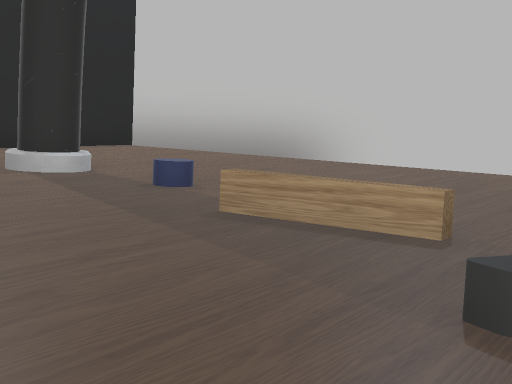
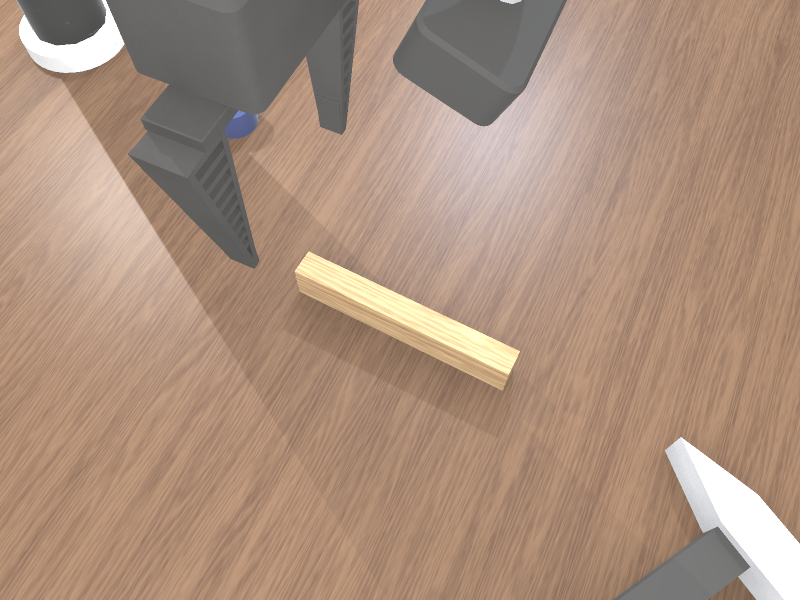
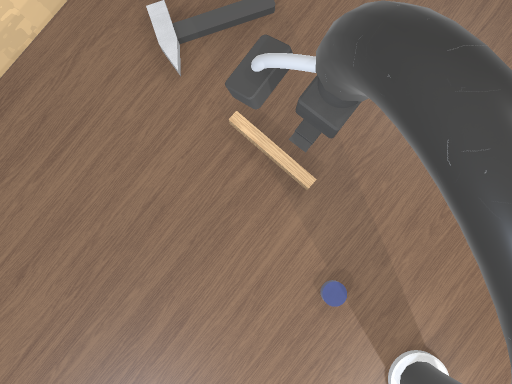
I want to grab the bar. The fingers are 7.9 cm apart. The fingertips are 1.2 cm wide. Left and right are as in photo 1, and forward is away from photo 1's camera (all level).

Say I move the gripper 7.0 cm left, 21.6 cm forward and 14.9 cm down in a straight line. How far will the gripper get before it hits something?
All the way
